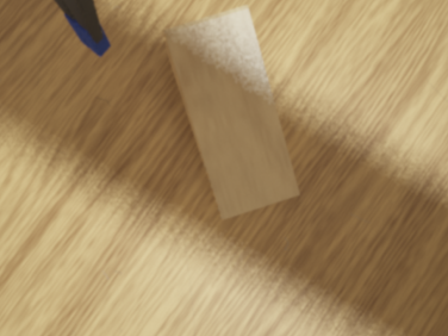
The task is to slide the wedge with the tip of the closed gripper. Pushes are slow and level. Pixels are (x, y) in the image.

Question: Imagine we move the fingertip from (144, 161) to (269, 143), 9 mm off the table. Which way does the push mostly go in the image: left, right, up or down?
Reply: right

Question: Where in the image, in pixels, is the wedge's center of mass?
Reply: (225, 95)

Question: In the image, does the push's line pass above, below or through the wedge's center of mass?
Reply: Below it

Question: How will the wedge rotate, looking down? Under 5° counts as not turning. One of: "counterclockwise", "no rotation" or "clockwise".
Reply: counterclockwise
